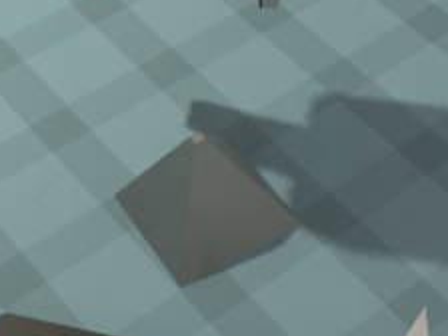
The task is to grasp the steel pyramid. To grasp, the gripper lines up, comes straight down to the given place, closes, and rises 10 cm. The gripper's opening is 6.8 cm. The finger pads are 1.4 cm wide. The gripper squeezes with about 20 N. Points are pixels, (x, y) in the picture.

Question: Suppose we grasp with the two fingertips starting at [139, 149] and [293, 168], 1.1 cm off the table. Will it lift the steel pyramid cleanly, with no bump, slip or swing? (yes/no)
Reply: no
